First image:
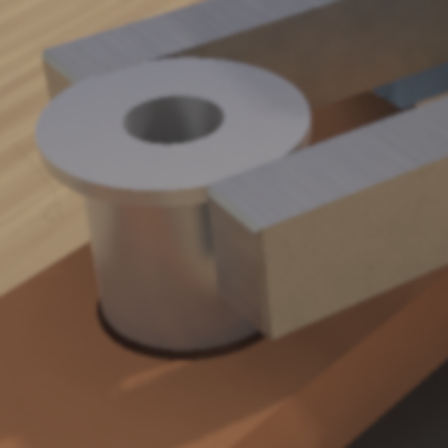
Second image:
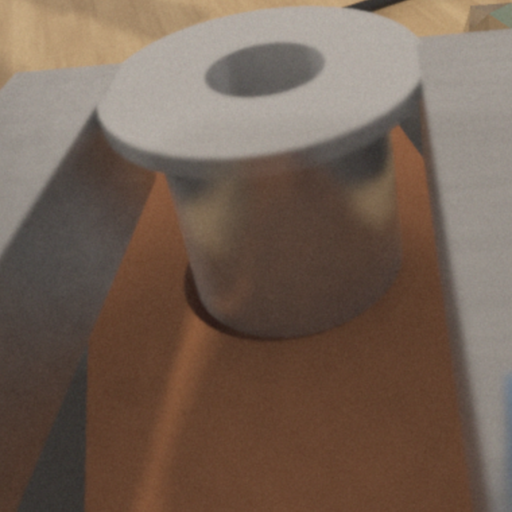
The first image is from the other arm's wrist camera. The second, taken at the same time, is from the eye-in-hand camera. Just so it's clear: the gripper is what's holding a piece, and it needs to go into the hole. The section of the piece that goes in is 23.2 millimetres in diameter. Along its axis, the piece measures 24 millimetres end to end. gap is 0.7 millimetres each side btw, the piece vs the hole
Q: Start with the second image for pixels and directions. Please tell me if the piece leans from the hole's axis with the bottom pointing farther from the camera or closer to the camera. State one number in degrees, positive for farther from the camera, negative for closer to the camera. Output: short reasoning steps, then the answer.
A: Bottom at [301, 258]
20 mm back along its center line: [272, 105]
If it were straight, that would be at [272, 104]
The difference has a component of 1.1 px closer to the camera
At about 4.64 px/mm, that's 1.1 / 4.64 = 0.2 mm
Its back end leans asin(0.2 / 20) = 1° that way, so its bottom points farther from the camera
Final answer: 1

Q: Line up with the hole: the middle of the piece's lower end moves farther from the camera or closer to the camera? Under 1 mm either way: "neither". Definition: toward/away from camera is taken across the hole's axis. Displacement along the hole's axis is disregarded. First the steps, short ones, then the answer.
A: The second image: bottom at [301, 258], hole at [293, 258]
The first image: bottom at [194, 294], hole at [195, 300]
Let g be the gap along the axis, d the offset away from the second image's camera, and s the offset to the right in the second image
s ≈ 0.8 mm
In the second image it looks -0.1 mm out along the axis: 0.77 g + 0.63 d = -0.1
In the first image it looks 0.8 mm out along the axis: 0.82 g - 0.34 d + 0.46 s = 0.8
Solving: g = 0.3 mm, d = -0.5 mm
Final answer: neither
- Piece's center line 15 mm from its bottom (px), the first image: [181, 189]
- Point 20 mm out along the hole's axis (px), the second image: [265, 105]
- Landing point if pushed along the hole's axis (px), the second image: [301, 260]
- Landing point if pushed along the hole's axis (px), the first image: [194, 296]

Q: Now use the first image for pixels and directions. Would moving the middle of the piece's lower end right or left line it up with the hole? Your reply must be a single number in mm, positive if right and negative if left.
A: 0.0
